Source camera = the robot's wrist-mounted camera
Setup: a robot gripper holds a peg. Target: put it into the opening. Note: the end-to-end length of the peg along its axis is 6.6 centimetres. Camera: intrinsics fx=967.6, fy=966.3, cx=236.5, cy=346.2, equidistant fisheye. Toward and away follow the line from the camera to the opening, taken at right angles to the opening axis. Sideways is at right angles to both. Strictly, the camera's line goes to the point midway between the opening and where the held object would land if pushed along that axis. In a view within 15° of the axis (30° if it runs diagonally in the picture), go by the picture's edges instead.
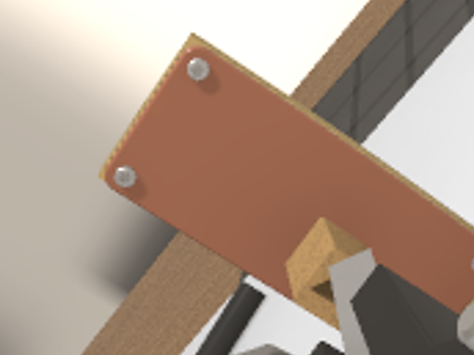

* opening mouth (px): [337, 290]
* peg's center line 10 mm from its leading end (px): [358, 281]
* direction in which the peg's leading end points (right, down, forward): [0.03, -0.38, 0.92]
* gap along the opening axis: 13.5 mm
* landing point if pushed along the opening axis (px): [346, 249]
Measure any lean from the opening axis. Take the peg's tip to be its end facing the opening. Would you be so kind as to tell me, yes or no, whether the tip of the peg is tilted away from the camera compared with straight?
Yes
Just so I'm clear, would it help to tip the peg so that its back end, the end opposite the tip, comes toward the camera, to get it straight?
No
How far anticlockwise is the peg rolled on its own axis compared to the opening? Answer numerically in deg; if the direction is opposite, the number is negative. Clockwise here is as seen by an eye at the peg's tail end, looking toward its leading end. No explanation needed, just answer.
1
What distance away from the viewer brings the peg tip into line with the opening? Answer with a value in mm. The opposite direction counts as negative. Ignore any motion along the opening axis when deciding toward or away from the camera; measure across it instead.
9.9
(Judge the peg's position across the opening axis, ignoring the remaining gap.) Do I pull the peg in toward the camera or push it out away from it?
Push it out away from the camera, 9.9 mm.
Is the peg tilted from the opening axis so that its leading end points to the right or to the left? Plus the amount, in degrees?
3 degrees right
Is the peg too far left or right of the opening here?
right
